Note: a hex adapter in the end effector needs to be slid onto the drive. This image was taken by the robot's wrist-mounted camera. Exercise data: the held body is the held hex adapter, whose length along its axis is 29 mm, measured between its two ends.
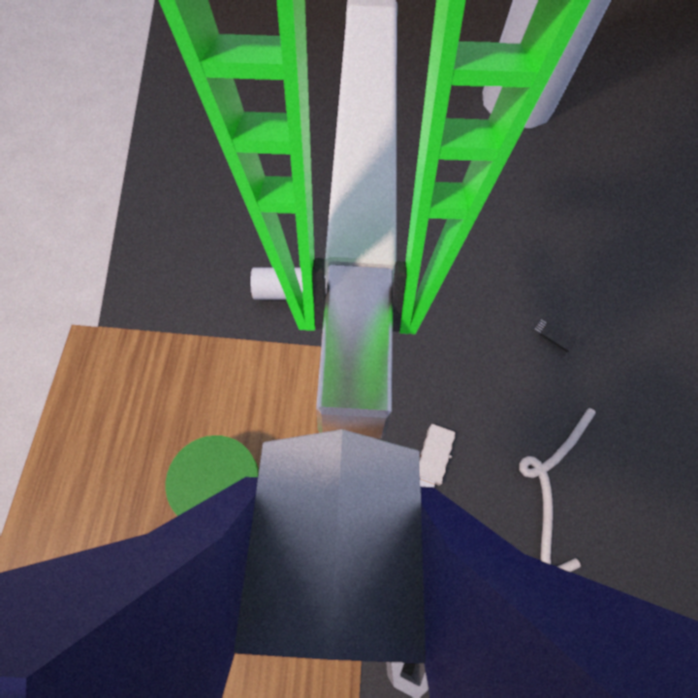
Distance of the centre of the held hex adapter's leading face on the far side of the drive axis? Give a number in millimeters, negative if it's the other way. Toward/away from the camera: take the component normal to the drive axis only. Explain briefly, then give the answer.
Leading end at (340, 460), drive at (352, 427)
Gap along the axis ≈ 5.6 mm
Pushed straight on, it lands at (342, 428)
Its miss has a component of 2.4 px to the far side
Scale that way ≈ 1.92 px/mm
Offset = 2.4 / 1.92 = 1.2 mm
Answer: +1.2
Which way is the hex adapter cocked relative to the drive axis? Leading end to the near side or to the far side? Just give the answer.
far side
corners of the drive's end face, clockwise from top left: (321, 414), (386, 417), (380, 438), (322, 435)
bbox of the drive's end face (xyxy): [321, 414, 386, 438]
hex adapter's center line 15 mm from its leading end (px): (335, 552)
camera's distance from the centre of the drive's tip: 8.8 cm
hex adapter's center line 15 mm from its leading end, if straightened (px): (335, 553)
